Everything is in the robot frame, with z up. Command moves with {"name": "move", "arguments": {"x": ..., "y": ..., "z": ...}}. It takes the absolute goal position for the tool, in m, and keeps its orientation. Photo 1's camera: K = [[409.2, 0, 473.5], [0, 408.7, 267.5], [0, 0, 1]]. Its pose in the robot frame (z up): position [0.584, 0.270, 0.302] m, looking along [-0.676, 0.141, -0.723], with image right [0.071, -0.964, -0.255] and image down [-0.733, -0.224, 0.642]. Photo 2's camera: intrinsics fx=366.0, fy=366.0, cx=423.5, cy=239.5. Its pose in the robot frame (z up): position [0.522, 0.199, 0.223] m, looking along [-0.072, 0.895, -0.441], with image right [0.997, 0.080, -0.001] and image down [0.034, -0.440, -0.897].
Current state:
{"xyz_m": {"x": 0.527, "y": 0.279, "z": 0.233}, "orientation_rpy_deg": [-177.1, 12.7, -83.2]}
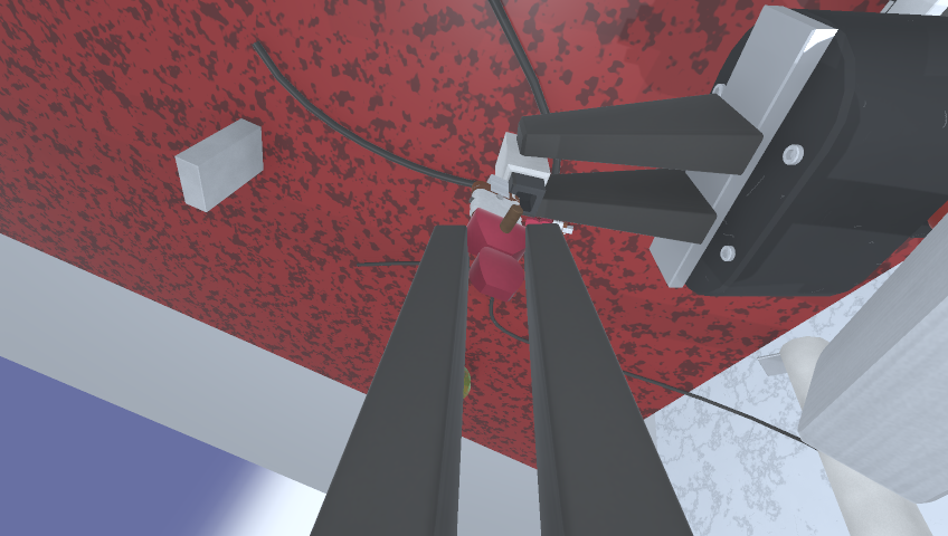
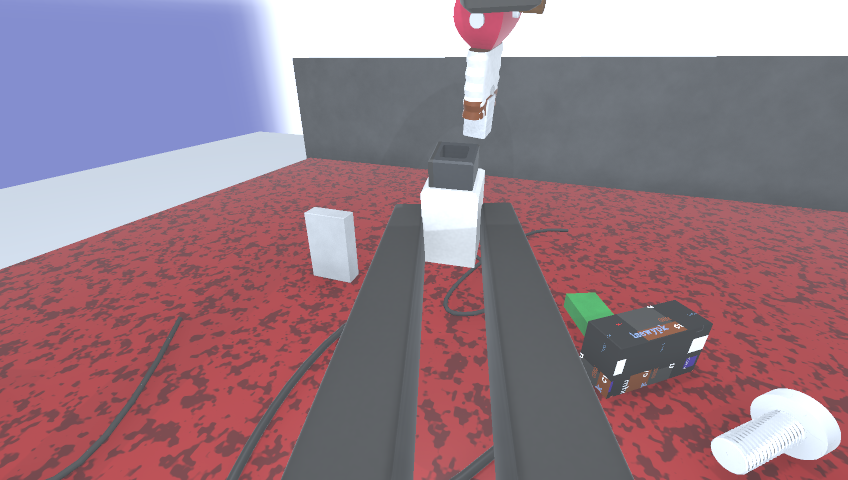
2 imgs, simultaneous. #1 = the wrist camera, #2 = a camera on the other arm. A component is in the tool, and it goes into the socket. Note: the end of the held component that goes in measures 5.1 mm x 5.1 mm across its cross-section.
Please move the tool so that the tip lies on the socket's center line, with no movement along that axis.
{"name": "move", "arguments": {"x": 0.522, "y": 0.271, "z": 0.231}}

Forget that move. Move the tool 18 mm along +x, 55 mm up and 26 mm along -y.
{"name": "move", "arguments": {"x": 0.545, "y": 0.253, "z": 0.288}}
